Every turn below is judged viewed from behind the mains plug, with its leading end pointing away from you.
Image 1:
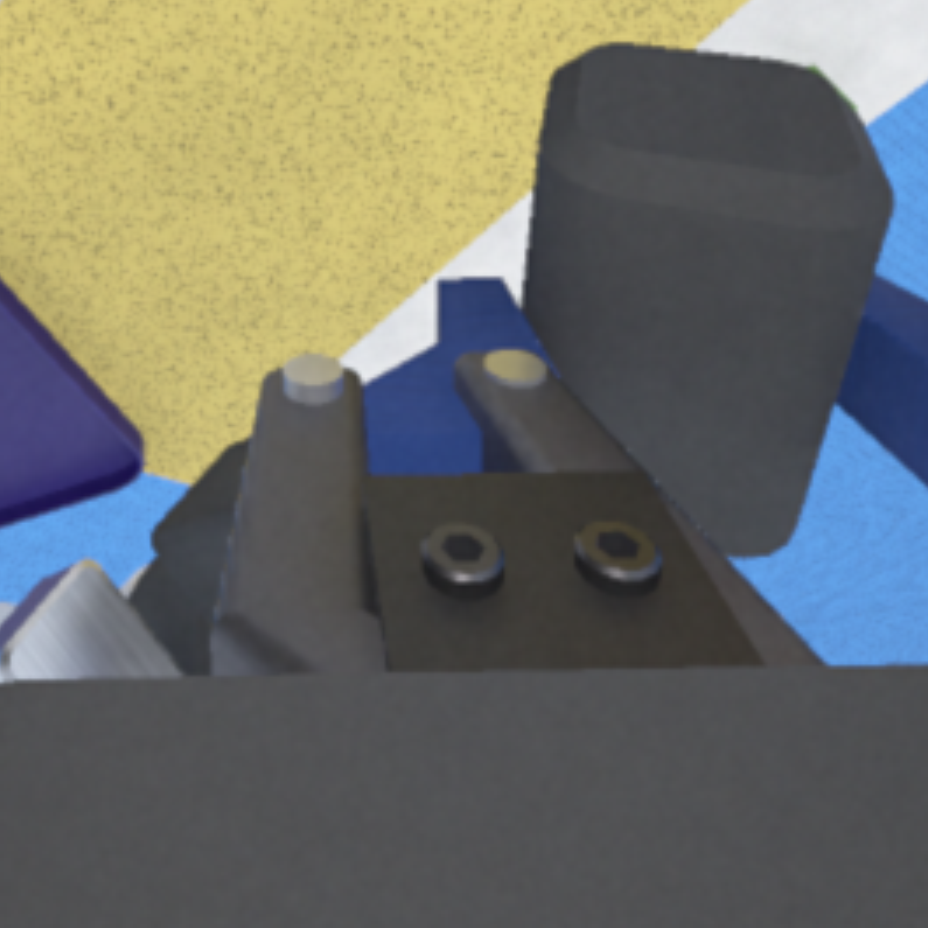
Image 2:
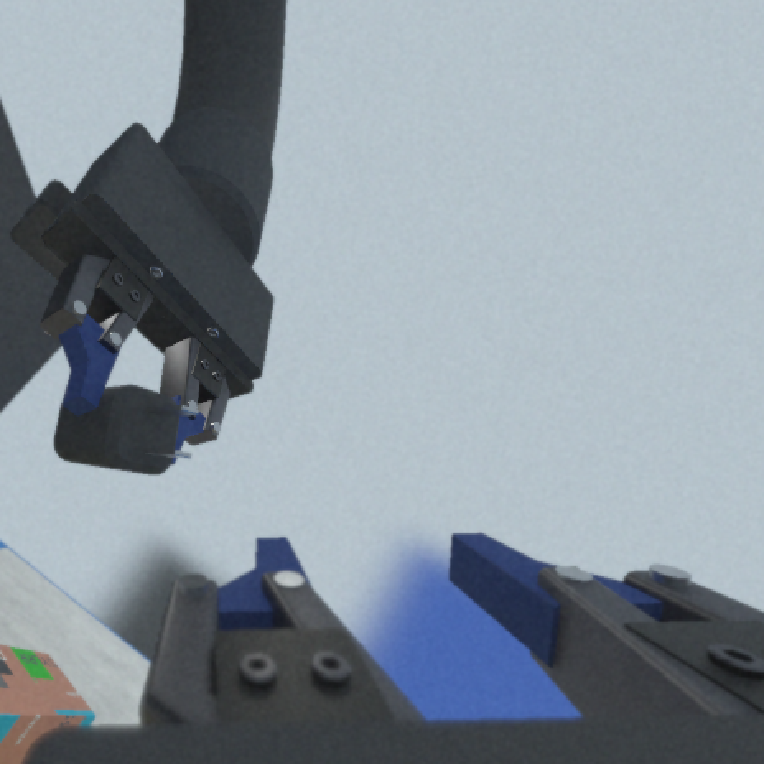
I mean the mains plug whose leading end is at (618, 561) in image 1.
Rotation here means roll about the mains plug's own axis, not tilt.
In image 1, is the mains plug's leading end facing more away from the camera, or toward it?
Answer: Away
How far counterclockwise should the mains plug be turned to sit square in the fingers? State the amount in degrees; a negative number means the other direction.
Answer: 19.8
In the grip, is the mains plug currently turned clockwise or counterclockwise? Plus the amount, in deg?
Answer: Clockwise, 19.8°
